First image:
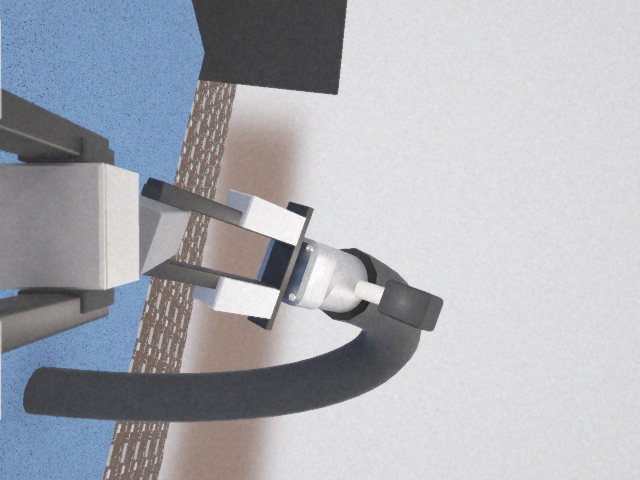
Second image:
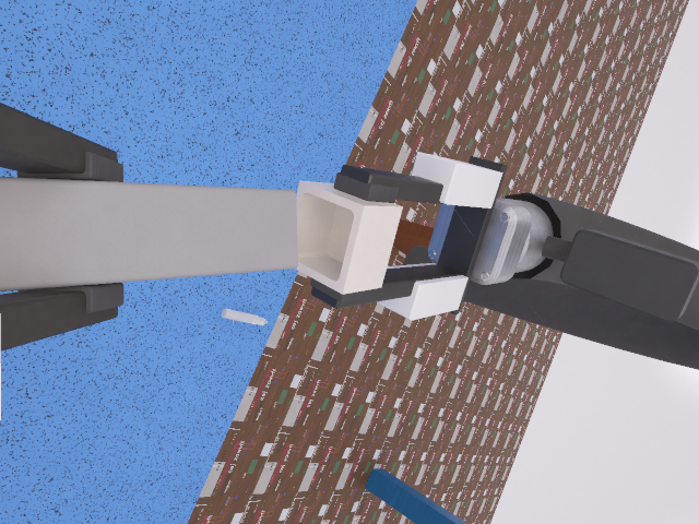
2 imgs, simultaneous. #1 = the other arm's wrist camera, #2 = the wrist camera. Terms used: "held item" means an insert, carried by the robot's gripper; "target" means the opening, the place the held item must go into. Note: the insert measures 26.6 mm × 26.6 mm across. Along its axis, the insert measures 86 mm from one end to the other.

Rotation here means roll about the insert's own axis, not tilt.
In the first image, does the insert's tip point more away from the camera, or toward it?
toward
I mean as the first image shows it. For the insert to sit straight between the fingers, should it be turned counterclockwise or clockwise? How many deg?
0°
